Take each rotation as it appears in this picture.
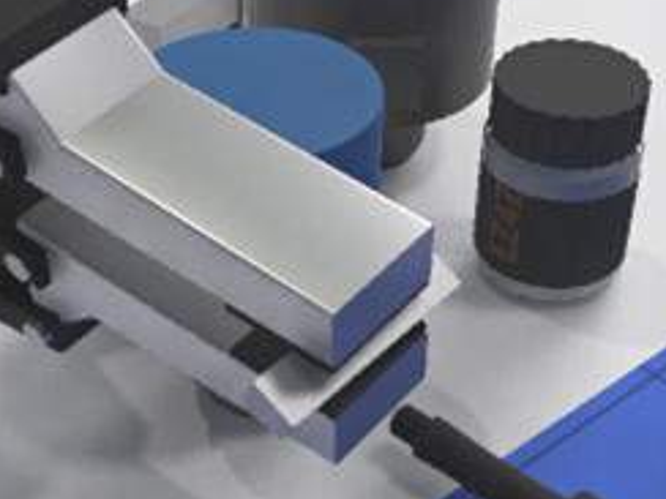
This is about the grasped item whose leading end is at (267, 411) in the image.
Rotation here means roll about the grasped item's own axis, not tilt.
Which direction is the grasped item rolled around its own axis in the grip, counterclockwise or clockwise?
clockwise
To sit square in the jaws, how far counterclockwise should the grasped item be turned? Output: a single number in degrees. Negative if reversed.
+28
